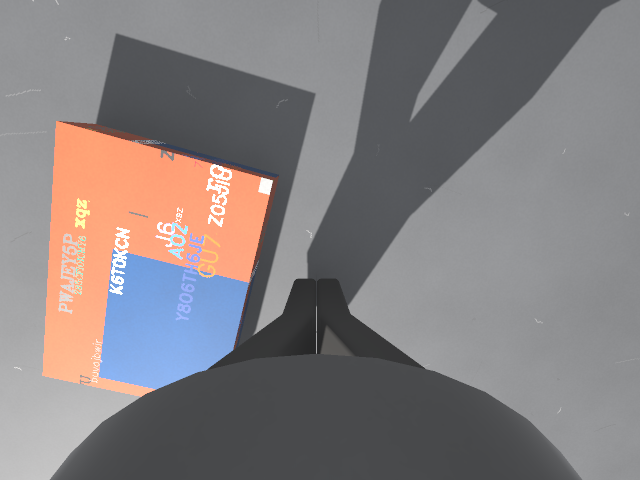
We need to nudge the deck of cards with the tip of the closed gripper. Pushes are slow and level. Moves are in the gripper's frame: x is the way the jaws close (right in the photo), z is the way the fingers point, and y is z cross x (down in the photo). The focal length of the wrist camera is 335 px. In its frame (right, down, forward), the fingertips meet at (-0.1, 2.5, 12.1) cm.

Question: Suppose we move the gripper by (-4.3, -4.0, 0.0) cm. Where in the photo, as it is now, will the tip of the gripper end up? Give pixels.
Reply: (183, 197)

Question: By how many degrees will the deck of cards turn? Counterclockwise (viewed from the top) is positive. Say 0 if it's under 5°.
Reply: 39
